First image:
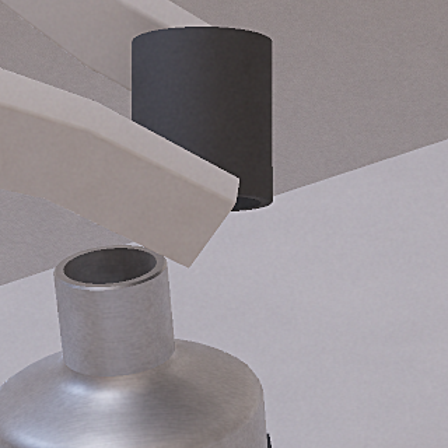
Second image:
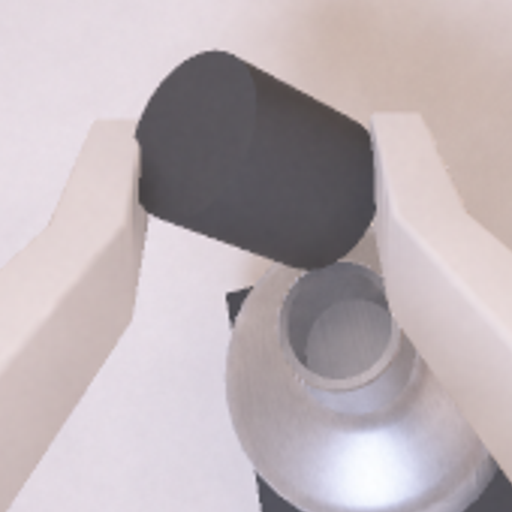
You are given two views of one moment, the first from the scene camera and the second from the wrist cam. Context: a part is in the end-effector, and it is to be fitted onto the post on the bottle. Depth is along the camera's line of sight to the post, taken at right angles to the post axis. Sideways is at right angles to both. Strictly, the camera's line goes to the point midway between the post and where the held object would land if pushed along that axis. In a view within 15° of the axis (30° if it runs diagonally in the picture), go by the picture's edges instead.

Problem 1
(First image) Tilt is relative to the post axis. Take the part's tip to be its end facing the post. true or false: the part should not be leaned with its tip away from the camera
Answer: false
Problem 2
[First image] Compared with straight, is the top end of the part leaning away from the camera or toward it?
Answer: Away
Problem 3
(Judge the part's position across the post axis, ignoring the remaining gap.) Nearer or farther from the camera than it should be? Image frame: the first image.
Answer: nearer
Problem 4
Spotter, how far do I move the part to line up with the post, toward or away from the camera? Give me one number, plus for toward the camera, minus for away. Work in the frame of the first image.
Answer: -3.2 mm
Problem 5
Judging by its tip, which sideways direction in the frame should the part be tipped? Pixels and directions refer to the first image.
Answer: Right
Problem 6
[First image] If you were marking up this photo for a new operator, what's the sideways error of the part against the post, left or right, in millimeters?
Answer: Right, 18.8 mm
